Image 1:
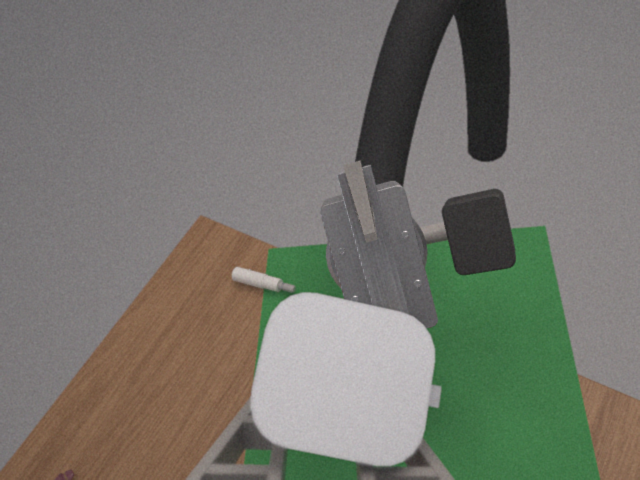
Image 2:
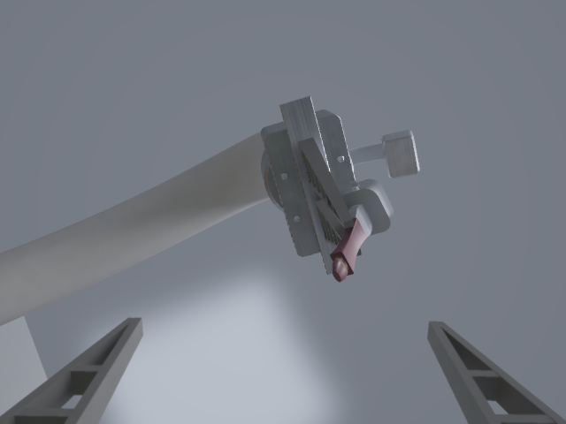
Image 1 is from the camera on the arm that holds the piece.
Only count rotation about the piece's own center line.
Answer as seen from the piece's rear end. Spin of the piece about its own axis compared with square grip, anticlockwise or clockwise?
Clockwise
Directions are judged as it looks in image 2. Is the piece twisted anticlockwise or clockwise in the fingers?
Anticlockwise
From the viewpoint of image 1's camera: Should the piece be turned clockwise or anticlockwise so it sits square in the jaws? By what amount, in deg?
11° anticlockwise
